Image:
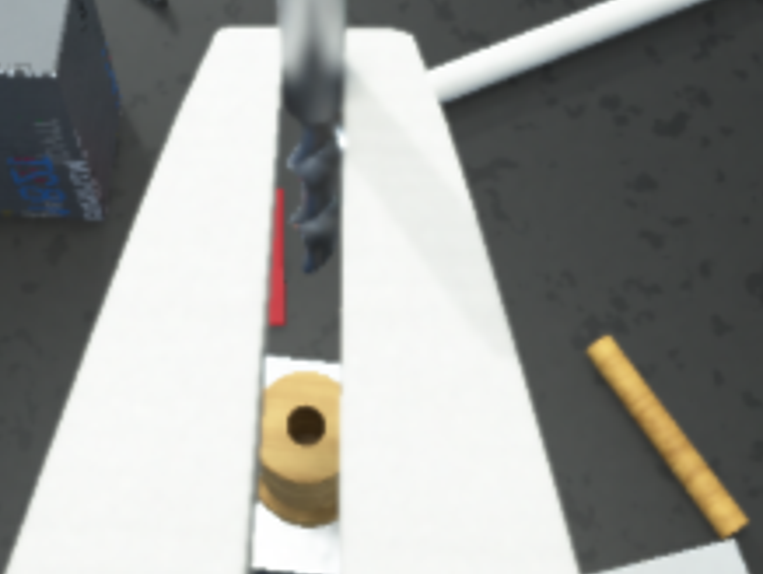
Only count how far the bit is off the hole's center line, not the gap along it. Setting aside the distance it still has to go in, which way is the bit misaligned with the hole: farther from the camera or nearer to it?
Farther
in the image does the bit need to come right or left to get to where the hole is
left
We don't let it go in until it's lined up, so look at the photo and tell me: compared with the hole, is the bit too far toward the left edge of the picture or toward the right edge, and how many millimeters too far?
Toward the right edge, 2.3 mm
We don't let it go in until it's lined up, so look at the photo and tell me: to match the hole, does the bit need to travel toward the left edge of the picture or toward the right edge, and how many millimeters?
Toward the left edge, 2.3 mm
